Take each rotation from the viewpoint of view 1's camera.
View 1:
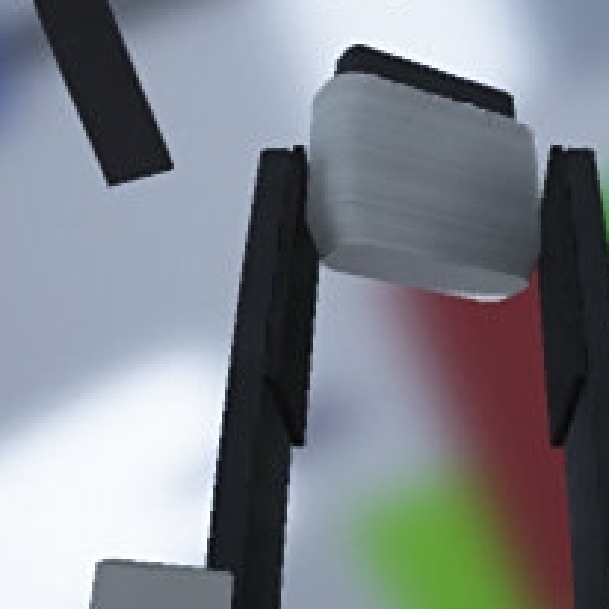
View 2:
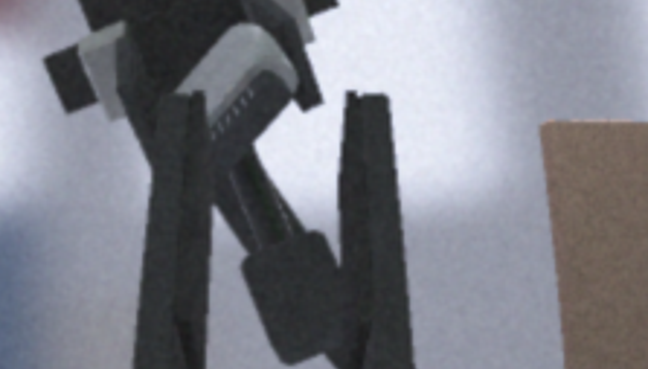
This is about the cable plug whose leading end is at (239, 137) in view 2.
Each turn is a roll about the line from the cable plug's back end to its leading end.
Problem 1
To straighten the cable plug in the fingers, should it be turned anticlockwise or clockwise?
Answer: Anticlockwise

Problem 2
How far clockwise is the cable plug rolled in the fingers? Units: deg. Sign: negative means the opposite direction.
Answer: 30
